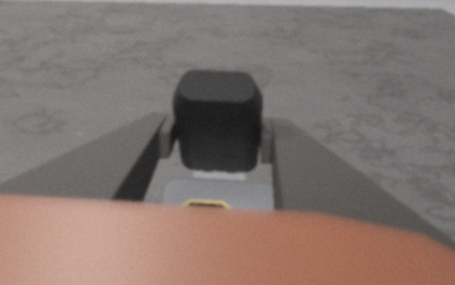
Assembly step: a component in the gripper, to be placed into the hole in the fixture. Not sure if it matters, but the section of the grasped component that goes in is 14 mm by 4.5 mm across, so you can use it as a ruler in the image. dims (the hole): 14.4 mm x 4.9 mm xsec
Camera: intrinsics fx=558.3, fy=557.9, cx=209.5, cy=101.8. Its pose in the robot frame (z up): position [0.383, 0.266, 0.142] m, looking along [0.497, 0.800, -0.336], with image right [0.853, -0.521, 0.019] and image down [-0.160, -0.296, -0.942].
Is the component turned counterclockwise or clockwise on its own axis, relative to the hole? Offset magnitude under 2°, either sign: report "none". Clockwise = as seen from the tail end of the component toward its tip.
none

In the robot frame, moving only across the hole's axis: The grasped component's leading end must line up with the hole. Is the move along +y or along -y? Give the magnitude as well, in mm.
+y, 3.2 mm

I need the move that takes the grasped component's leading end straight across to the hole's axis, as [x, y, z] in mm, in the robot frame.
[-3.9, 3.2, 0.2]

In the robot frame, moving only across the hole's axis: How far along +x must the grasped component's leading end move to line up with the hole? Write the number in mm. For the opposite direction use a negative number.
-3.9

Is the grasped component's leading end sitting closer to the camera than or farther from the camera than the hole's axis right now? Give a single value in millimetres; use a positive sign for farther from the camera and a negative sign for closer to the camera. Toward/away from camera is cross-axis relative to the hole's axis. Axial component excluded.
-1.0

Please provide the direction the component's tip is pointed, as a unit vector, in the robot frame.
[0.35, 0.49, -0.80]

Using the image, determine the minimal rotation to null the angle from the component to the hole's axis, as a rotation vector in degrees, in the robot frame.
[0, 0, 0]
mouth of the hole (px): (205, 210)
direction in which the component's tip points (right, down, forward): [0.03, 0.55, 0.83]
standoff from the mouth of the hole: 28.6 mm
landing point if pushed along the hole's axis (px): (221, 212)
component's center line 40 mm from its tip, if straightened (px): (216, 86)
